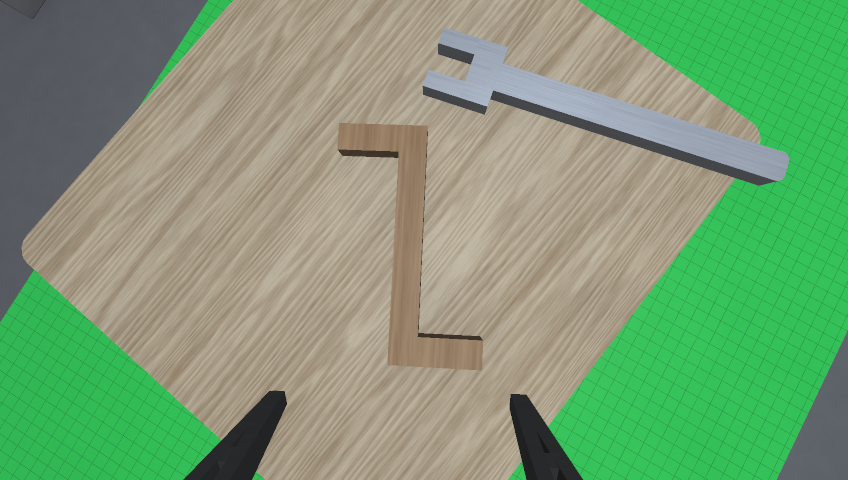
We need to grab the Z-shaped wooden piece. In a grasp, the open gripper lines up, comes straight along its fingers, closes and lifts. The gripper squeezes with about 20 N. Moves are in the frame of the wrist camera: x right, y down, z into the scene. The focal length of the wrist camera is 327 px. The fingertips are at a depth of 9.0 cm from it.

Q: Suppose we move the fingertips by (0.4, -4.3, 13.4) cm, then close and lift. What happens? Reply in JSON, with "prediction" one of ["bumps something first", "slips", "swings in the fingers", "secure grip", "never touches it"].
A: {"prediction": "secure grip"}

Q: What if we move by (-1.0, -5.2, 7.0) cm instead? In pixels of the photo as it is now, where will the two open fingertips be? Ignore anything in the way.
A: (325, 223) and (451, 223)

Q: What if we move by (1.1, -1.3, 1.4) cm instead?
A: (337, 335) and (531, 337)

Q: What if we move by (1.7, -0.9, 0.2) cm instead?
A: (348, 361) and (567, 364)

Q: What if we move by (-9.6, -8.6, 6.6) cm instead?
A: (144, 153) and (271, 152)
